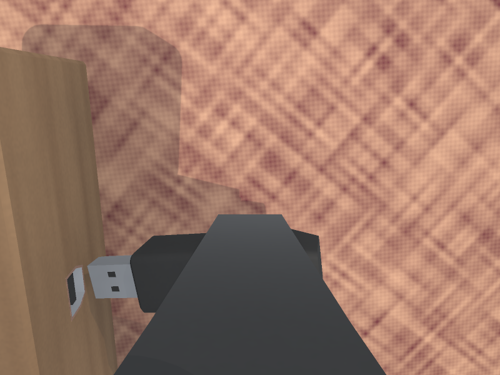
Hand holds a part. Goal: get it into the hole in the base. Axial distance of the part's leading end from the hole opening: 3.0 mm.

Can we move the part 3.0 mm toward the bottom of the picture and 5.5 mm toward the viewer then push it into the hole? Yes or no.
No. Tilt the part's rear end 17° away from the viewer, pivoting on its leading end. Then make that move, and push it straight in.
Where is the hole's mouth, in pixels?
[76, 288]
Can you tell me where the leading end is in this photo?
[99, 274]
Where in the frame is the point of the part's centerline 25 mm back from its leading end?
[202, 271]
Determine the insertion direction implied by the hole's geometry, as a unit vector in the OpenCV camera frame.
[-1.00, 0.02, -0.07]
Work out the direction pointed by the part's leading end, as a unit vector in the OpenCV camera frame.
[-0.97, 0.08, 0.23]
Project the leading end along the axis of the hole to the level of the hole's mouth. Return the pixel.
[86, 274]
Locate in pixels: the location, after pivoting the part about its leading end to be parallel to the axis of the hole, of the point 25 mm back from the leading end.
[209, 270]
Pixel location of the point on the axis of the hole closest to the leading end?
[90, 288]
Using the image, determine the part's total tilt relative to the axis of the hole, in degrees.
17
